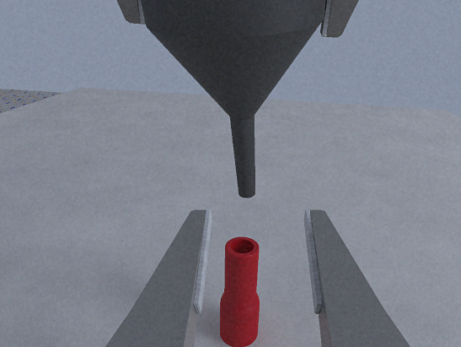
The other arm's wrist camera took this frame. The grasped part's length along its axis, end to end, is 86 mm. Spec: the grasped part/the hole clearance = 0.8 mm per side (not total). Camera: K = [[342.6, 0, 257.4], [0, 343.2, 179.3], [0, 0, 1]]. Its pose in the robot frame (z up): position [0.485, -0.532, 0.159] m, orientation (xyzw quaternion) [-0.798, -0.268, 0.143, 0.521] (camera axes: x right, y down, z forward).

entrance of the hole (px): (242, 246)
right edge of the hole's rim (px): (253, 246)
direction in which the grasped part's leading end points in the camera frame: [0.03, 0.82, 0.58]
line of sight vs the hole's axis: 54 degrees
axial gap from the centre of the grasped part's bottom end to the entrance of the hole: 28 mm
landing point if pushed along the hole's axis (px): (244, 241)
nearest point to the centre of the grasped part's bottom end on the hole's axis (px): (244, 196)

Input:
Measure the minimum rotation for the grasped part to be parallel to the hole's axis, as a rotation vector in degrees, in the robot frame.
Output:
[-11, -2, 0]

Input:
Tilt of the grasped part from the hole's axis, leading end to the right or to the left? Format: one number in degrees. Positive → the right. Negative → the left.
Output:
5

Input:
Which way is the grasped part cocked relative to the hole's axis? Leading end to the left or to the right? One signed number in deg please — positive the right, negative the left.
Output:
5

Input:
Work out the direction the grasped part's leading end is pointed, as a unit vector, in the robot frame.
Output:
[-0.04, 0.20, -0.98]

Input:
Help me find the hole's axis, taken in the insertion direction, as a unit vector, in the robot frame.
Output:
[0.00, 0.00, -1.00]

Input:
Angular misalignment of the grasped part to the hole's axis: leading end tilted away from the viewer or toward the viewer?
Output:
away

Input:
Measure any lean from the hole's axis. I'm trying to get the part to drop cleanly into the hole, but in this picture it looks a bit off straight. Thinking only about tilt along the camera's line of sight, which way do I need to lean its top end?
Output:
Away from the camera

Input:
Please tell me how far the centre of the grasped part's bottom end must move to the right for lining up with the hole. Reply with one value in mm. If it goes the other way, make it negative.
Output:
-1

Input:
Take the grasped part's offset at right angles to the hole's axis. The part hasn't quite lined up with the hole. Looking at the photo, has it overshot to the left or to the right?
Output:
It has overshot to the right.

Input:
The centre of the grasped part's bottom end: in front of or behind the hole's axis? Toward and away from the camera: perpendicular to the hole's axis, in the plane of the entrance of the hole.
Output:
behind
